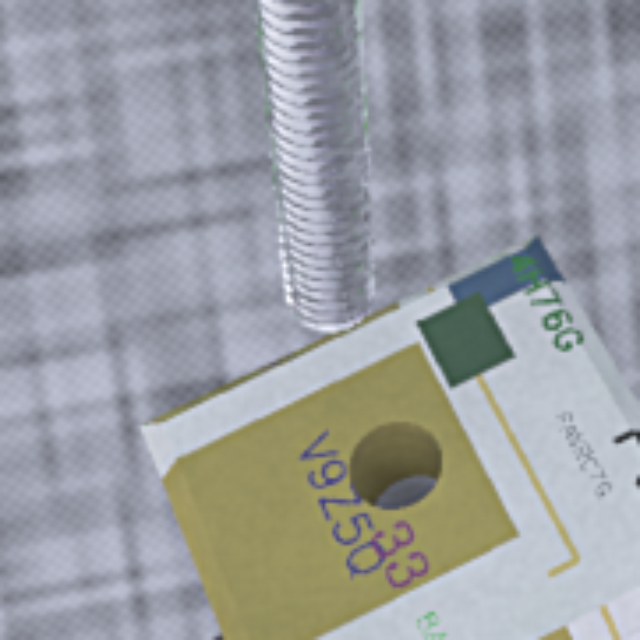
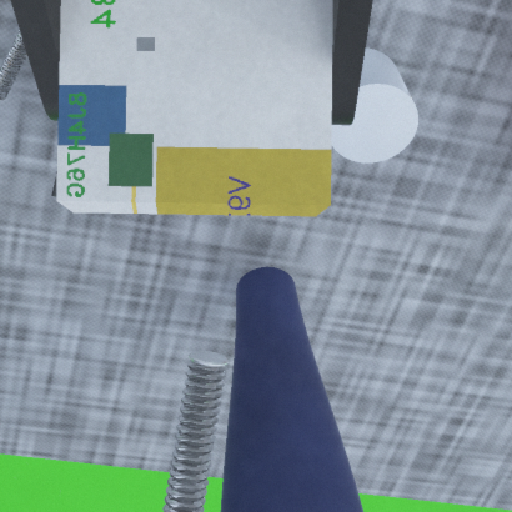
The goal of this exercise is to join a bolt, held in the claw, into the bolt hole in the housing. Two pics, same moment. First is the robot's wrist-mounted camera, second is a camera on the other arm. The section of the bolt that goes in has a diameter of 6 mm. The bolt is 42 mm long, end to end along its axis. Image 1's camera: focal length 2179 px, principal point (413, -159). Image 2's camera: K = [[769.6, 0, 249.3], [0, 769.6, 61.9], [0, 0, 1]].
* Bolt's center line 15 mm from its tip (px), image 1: (320, 159)
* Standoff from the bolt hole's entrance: 23.3 mm
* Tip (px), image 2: (208, 356)
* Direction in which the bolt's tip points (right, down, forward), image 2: [0.16, -0.98, 0.09]
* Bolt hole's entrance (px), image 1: (395, 465)
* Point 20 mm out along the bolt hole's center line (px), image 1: (340, 321)
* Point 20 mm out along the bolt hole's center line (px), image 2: (208, 333)
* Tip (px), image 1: (330, 295)
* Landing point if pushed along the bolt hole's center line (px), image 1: (395, 465)

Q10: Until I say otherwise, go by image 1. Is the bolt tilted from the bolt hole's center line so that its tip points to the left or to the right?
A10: Left

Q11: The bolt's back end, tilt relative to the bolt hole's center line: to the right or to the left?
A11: Right
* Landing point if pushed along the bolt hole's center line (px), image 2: (211, 196)
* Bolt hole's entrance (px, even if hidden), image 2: (211, 196)
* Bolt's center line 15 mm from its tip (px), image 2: (191, 461)

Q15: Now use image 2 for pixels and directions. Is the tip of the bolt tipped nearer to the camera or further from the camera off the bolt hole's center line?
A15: Further

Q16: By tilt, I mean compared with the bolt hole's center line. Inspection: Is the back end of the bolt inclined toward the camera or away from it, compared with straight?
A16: The back end is inclined 2.8° toward the camera.
